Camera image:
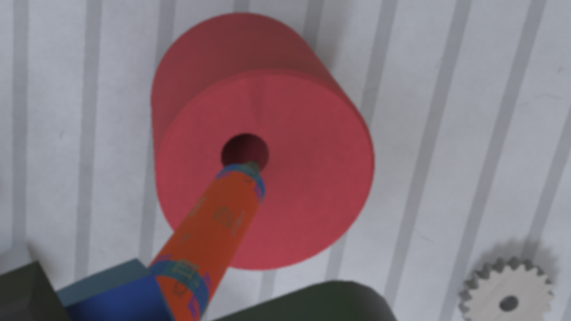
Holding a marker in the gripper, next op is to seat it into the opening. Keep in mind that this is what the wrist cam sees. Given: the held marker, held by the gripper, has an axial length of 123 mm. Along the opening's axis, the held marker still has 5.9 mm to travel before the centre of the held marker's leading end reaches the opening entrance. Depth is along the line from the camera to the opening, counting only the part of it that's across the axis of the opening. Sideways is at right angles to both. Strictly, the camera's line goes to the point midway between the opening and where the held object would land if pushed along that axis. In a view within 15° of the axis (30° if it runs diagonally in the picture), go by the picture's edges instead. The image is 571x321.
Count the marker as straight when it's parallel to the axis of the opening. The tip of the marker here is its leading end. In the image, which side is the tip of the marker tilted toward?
Right
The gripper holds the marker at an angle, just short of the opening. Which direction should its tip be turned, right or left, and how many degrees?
Left, 14 degrees
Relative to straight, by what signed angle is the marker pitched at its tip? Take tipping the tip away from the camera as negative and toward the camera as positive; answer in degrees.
-12°
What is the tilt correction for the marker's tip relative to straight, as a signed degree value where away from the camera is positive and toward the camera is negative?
-12°
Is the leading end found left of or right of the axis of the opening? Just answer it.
Right
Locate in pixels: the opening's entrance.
x=244, y=155
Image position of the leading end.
x=255, y=162
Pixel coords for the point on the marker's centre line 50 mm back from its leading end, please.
x=217, y=223
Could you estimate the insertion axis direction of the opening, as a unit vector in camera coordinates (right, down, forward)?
[0.01, -0.46, 0.89]
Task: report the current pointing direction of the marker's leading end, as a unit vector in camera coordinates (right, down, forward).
[0.31, -0.35, 0.89]
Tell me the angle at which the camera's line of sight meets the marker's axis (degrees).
18 deg
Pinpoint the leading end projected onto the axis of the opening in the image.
x=247, y=163
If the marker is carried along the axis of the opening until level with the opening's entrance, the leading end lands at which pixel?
x=252, y=154
